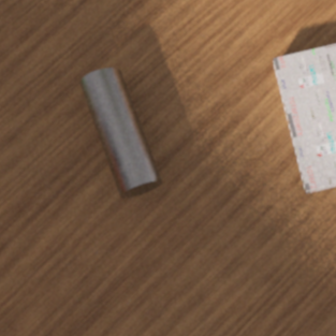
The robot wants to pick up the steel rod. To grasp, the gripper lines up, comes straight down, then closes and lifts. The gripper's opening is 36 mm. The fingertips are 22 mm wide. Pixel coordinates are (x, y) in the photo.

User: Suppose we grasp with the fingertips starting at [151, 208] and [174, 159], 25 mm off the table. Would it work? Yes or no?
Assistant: No
